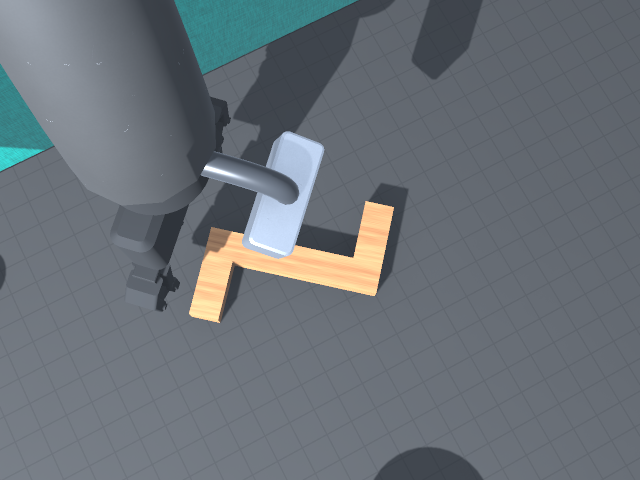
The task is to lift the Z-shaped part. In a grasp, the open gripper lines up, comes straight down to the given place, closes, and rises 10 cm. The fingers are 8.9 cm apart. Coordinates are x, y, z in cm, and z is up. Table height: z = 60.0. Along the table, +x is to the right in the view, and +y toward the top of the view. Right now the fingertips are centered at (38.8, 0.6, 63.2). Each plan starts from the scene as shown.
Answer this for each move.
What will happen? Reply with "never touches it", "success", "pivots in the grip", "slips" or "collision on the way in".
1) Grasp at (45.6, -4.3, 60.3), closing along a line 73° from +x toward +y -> success
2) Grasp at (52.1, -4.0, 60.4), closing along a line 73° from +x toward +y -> collision on the way in
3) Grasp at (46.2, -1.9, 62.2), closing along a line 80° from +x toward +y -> never touches it
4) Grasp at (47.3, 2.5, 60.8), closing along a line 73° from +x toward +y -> collision on the way in
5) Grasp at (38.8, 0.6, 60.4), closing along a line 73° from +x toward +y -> never touches it
